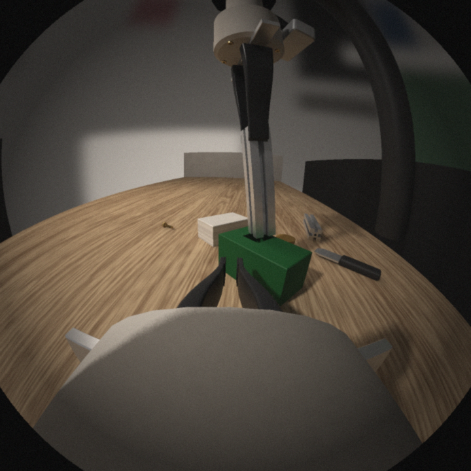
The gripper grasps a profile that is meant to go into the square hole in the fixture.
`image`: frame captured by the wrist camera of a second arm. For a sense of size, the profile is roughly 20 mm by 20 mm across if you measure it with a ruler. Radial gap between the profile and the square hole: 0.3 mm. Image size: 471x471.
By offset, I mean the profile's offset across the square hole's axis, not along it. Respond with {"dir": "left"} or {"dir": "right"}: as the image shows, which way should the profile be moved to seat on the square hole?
{"dir": "left"}
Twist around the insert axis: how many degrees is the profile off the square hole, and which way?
25°, clockwise
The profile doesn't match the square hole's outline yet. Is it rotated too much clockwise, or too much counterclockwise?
It's rotated too much clockwise.
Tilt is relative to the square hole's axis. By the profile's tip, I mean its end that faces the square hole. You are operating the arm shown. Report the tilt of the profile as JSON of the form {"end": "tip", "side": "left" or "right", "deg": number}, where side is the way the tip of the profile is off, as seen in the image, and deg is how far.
{"end": "tip", "side": "right", "deg": 8}
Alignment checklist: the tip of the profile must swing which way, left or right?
left
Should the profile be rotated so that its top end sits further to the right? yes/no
yes
